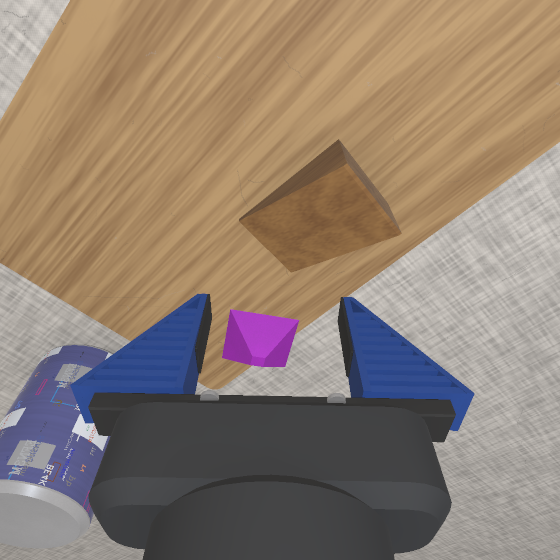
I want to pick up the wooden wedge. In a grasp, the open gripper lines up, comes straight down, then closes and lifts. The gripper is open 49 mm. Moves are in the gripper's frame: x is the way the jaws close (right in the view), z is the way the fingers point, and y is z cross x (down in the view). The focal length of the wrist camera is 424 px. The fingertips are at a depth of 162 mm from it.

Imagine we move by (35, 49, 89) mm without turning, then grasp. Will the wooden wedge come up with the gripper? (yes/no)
no

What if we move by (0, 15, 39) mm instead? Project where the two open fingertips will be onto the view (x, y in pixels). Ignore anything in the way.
(224, 279) and (326, 282)

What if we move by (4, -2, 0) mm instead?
(221, 303) and (350, 306)
